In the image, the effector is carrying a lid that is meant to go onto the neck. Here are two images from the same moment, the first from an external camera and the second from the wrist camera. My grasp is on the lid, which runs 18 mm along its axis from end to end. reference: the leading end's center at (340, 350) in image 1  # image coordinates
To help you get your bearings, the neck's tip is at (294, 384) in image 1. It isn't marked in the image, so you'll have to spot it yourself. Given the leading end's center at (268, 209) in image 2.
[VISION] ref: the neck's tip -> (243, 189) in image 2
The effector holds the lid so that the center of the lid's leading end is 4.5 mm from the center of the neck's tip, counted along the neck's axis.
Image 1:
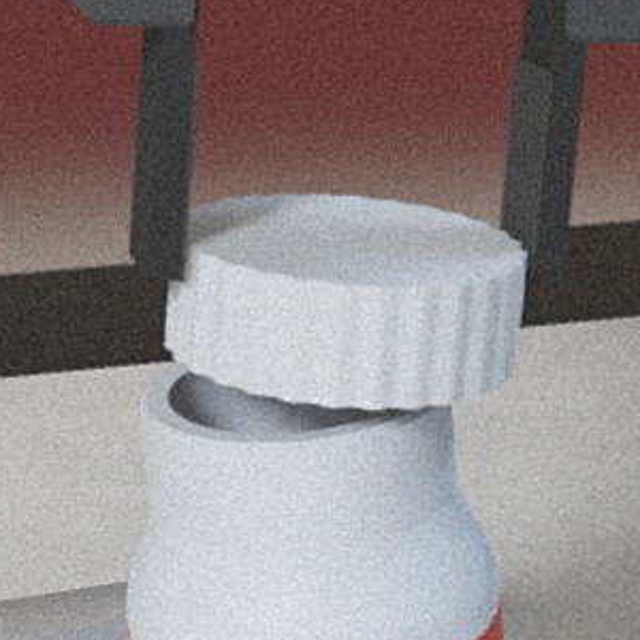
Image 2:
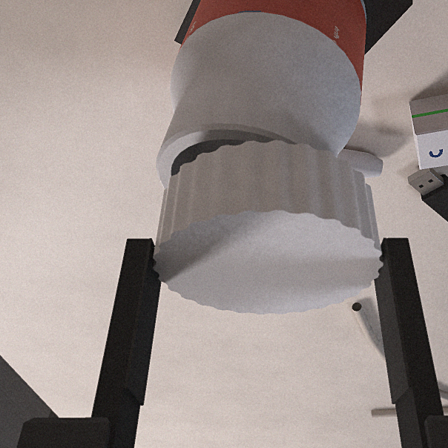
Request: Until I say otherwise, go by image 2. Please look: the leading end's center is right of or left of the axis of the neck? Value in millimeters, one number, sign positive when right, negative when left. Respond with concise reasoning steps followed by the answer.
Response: Leading end at (268, 209), neck at (243, 189)
Gap along the axis ≈ 4.5 mm
Pushed straight on, it lands at (270, 195)
Its miss has a component of 28.4 px right
Scale that way ≈ 3.82 px/mm
Offset = 28.4 / 3.82 = 7.4 mm
Answer: 7.4
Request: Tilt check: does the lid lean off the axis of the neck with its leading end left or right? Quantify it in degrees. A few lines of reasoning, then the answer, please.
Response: Leading end at (268, 209)
10 mm back along its center line: (268, 243)
If it were straight, that would be at (261, 243)
The difference has a component of 6.7 px right
At about 4.1 px/mm, that's 6.7 / 4.1 = 1.6 mm
Its rear end leans asin(1.6 / 10) = 9° that way, so its leading end points left
Answer: Left, 9°
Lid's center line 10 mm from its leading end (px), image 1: (345, 286)
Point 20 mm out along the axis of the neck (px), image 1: (283, 258)
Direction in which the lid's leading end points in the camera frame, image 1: [-0.08, 0.98, 0.17]
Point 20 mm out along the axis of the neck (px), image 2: (226, 256)
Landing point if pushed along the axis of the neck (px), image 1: (342, 378)
